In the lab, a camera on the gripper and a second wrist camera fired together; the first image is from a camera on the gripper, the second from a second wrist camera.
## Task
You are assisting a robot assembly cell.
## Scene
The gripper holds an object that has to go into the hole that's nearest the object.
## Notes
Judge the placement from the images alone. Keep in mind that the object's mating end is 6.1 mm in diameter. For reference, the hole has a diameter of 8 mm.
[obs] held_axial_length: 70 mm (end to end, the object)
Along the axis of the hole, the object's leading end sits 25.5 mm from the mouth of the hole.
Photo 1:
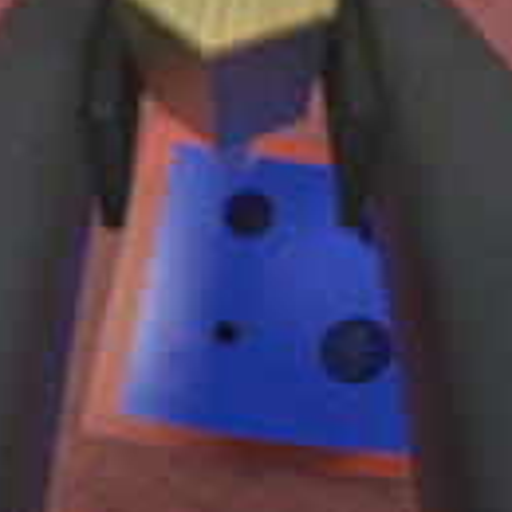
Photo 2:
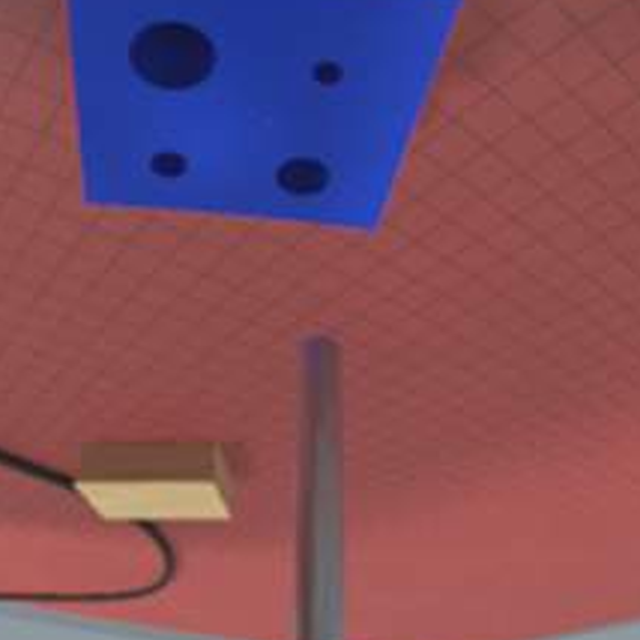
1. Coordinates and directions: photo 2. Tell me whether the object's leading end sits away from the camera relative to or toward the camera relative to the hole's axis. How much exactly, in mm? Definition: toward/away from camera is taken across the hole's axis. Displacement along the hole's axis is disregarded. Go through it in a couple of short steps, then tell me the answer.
Tip at (319, 344), hole at (303, 177)
Gap along the axis ≈ 25.5 mm
Pushed straight in, it lands at (320, 202)
Its miss has a component of 24.8 px away from the camera
Scale that way ≈ 4.57 px/mm
Offset = 24.8 / 4.57 = 5.4 mm
Answer: 5.4 mm away

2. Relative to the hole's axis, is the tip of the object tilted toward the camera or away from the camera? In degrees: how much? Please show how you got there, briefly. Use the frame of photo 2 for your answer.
Tip at (319, 344)
30 mm back along its center line: (319, 567)
If it were straight, that would be at (319, 565)
The difference has a component of 2.5 px away from the camera
At about 2.16 px/mm, that's 2.5 / 2.16 = 1.2 mm
Its rear end leans asin(1.2 / 30) = 2° that way, so its tip points toward the camera
Answer: 2° toward

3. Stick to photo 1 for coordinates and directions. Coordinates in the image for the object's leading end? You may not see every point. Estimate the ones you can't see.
(232, 154)

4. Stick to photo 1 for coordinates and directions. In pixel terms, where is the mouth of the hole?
(248, 214)

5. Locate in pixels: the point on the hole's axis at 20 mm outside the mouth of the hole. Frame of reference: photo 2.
(301, 286)

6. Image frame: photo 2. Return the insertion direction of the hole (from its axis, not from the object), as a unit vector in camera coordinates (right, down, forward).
[0.00, -0.91, 0.41]

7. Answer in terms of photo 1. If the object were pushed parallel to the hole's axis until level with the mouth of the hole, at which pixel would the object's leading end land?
(232, 181)

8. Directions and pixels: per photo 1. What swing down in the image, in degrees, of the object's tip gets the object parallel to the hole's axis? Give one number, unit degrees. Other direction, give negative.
-2

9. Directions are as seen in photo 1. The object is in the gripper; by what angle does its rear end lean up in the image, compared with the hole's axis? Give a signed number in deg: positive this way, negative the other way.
+2
